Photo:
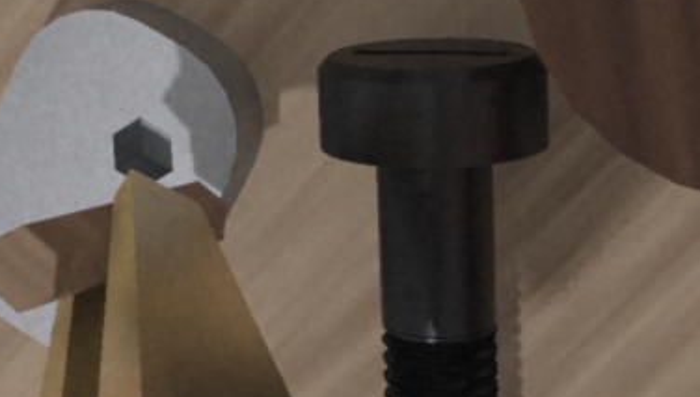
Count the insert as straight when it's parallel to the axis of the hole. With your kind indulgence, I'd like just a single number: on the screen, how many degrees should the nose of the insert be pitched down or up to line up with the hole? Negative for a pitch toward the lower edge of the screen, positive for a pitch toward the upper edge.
+7°

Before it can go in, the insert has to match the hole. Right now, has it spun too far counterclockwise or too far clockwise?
clockwise

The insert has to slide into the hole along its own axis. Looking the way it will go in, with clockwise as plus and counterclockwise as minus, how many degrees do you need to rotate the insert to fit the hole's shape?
-5°

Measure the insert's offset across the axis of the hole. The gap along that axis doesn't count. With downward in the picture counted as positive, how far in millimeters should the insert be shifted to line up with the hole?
-4 mm

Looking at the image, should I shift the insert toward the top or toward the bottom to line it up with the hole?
Shift it toward the top of the image.

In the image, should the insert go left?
Yes

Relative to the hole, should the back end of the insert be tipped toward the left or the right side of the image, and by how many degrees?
Toward the right side, 4 degrees

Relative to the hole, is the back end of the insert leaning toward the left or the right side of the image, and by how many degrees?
Toward the left side, 4 degrees

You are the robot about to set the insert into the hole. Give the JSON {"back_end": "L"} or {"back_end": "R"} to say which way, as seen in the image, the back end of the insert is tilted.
{"back_end": "L"}
